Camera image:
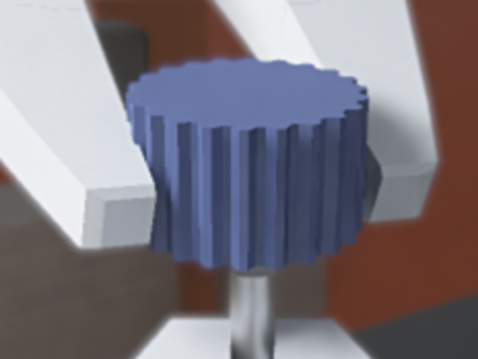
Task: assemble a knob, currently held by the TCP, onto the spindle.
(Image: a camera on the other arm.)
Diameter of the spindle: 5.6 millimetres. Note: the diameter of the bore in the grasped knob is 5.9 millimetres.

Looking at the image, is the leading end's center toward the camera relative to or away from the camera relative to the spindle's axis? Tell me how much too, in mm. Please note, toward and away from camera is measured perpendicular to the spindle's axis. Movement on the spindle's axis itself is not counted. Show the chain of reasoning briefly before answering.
Leading end at (246, 221), spindle at (252, 270)
Gap along the axis ≈ 6.0 mm
Pushed straight on, it lands at (246, 268)
Its miss has a component of 2.2 px away from the camera
Scale that way ≈ 2.56 px/mm
Offset = 2.2 / 2.56 = 0.9 mm
=> away, 0.9 mm
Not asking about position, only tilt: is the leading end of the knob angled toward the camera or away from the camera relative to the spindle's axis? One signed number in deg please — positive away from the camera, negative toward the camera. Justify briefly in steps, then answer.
Leading end at (246, 221)
10 mm back along its center line: (247, 142)
If it were straight, that would be at (246, 139)
The difference has a component of 2.3 px toward the camera
At about 1.79 px/mm, that's 2.3 / 1.79 = 1.3 mm
Its tail end leans asin(1.3 / 10) = 7° that way, so its leading end points away from the camera
=> +7
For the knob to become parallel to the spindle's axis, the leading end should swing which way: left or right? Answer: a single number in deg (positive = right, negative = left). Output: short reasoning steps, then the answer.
Leading end at (246, 221)
10 mm back along its center line: (247, 142)
If it were straight, that would be at (246, 139)
The difference has a component of 0.4 px right
At about 8.5 px/mm, that's 0.4 / 8.5 = 0.0 mm
Its tail end leans asin(0.0 / 10) = 0° that way
=> 0
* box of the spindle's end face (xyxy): [229, 263, 275, 277]
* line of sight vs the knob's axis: 67 degrees
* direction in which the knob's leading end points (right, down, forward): [0.00, 0.90, 0.44]
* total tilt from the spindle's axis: 7 degrees
